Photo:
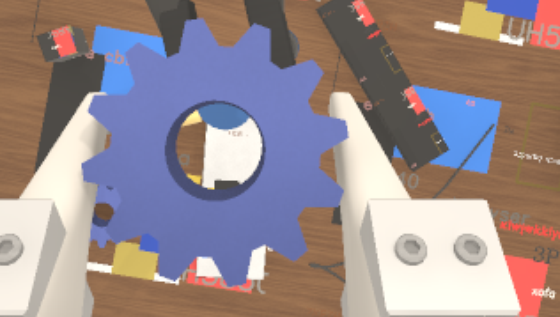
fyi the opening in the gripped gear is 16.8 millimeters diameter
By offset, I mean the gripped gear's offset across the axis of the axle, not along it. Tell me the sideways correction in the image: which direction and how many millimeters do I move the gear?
Left, 1.7 mm
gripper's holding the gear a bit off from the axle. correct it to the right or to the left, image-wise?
to the left
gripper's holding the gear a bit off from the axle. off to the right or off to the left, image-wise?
to the right
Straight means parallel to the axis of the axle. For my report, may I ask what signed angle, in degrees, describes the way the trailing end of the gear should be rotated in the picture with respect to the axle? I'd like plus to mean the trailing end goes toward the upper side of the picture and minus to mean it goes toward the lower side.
-12°
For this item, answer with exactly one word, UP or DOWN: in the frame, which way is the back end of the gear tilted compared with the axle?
UP
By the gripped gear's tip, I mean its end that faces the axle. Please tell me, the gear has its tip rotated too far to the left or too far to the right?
Too far to the left.
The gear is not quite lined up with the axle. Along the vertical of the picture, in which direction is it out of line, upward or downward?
Downward
